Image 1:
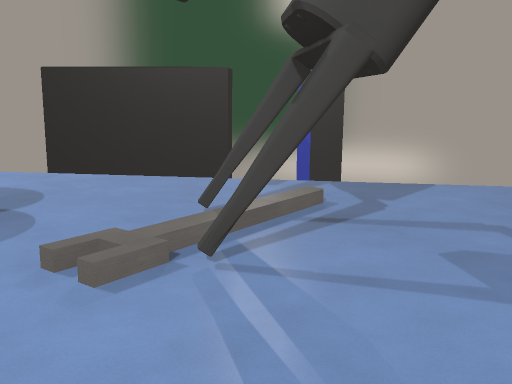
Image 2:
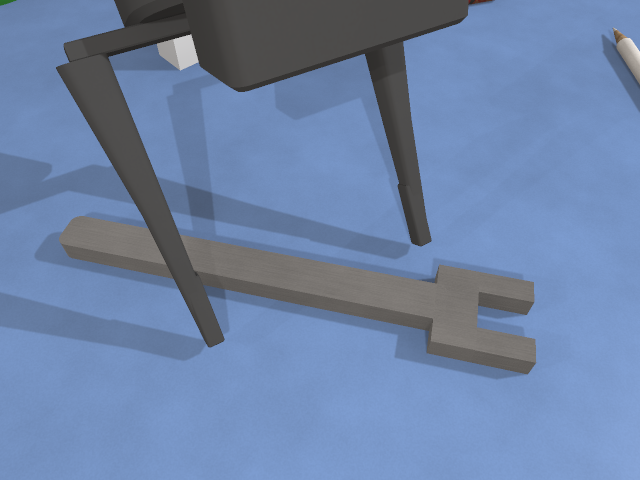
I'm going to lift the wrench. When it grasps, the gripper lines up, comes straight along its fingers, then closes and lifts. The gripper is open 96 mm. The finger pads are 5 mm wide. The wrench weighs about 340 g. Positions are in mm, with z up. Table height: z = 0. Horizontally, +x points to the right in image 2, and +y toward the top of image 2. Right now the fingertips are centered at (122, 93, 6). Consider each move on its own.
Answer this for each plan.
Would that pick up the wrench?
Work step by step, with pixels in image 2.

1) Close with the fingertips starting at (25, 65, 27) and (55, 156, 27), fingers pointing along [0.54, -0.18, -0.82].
Open fingertips: (62, 319) and (184, 152)
Their height above the table: 27 mm
Way in: clear.
Between the pads: nothing. They close 19 mm short of it.
Answer: No.

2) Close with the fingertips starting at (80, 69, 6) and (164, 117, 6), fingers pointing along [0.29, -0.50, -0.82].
Open fingertips: (223, 337) and (415, 245)
Their height above the table: 6 mm
Way in: clear.
The fingers overlap it by 7 mm from their tips.
They meet a corner or a slope.
That's too steep for friction to hold.
Answer: No.

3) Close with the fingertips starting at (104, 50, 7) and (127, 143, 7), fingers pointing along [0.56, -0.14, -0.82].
Open fingertips: (278, 381) and (336, 203)
Their height above the table: 7 mm
Way in: clear.
The fingers overlap it by 6 mm from their tips.
Width at the pads: 17 mm
Once gripped, the pads press on it head-on.
Weight: about 340 g
Center of mass: (307, 282)
The pads can hold that.
Answer: Yes.
